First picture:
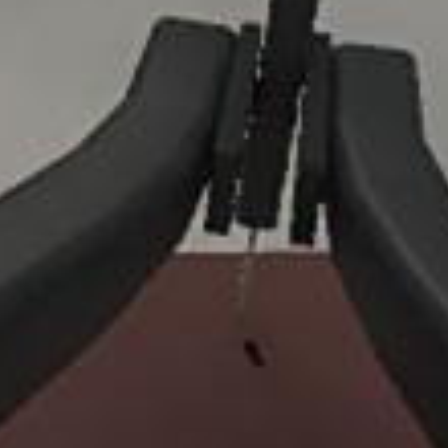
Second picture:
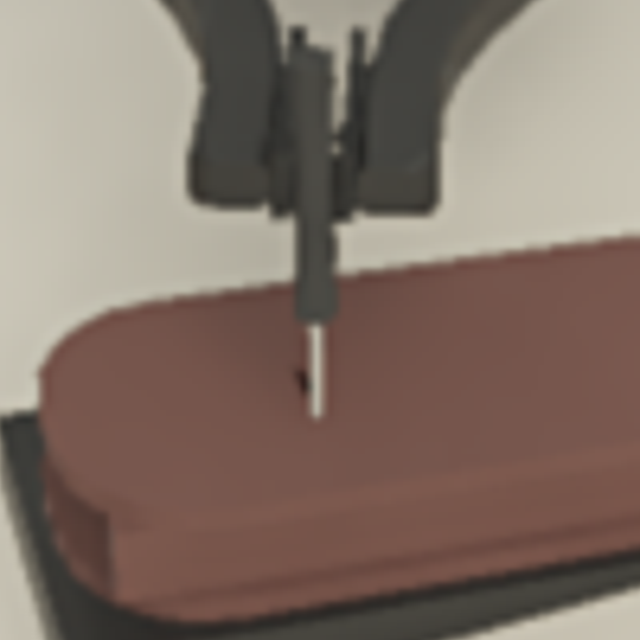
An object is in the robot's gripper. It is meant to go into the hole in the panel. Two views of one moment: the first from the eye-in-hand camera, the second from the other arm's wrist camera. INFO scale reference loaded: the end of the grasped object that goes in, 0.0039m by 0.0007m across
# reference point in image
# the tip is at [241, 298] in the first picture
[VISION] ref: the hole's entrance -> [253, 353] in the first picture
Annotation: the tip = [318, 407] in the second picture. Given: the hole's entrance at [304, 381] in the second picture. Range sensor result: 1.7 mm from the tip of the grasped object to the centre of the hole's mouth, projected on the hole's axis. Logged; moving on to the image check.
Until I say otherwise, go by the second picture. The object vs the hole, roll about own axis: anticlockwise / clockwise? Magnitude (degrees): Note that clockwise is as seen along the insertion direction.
Unclear from this view: somewhere between 29.0° clockwise and 11.0° anticlockwise. I'd look again from closer, or from another side.
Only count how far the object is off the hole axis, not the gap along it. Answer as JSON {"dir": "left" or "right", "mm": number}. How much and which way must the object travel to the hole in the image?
{"dir": "left", "mm": 1.4}
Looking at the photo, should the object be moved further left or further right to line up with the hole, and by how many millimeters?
Further left, 1.4 mm
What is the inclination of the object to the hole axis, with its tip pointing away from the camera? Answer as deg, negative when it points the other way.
-5.3
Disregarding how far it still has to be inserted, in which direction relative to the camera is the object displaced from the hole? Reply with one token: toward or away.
toward
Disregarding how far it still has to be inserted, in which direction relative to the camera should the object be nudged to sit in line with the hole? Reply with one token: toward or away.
away
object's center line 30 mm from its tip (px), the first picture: [289, 26]
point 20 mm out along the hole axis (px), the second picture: [307, 205]
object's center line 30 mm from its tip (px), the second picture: [314, 116]
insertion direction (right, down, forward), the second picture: [-0.09, 0.83, 0.54]
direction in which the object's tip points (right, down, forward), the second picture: [-0.05, 0.88, 0.47]
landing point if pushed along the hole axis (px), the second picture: [317, 421]
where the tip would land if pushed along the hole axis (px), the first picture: [239, 312]
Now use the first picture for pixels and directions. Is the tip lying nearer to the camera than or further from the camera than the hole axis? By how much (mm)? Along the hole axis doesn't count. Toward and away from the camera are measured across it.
further, 6.6 mm
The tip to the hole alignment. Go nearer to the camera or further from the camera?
nearer
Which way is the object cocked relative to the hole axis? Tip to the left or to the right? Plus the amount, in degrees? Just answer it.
left, 2.0°
